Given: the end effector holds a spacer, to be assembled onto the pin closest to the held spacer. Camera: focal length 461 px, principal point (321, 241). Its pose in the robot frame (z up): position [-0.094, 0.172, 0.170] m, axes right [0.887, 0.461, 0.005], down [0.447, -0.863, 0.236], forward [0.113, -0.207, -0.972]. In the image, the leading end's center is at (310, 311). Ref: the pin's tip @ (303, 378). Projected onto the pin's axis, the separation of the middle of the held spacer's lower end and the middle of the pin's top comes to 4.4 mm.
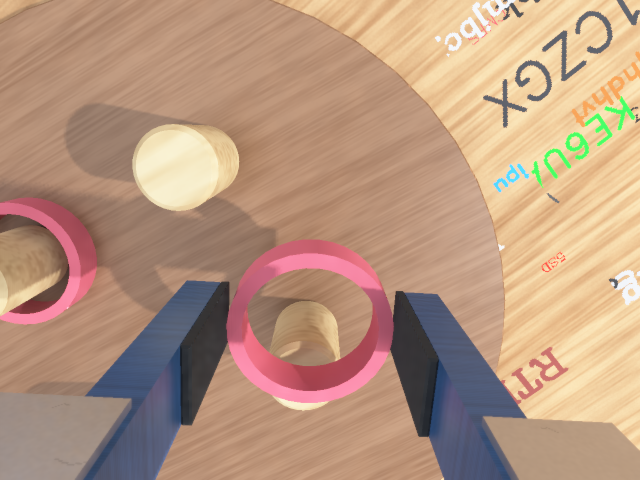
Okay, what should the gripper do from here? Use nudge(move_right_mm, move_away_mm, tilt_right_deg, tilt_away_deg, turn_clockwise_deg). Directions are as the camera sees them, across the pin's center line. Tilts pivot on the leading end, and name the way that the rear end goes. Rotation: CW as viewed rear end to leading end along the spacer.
nudge(-1.0, 24.1, -2, -4, 0)
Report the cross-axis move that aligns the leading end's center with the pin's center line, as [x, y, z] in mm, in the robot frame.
[8.9, -22.4, 0.0]
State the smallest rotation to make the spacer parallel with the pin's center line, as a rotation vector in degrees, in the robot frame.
[-3, -3, 0]
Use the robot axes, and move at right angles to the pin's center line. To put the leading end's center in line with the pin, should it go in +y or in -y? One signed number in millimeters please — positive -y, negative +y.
22
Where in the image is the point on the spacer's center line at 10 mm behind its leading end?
(310, 328)
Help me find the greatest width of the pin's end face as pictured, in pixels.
67 px
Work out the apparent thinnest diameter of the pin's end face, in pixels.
60 px
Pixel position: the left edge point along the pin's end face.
(269, 377)
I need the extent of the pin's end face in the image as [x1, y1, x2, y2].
[269, 348, 336, 408]
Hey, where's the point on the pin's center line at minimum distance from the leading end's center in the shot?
(302, 386)
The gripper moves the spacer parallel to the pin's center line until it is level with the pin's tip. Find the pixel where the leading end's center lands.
(310, 305)
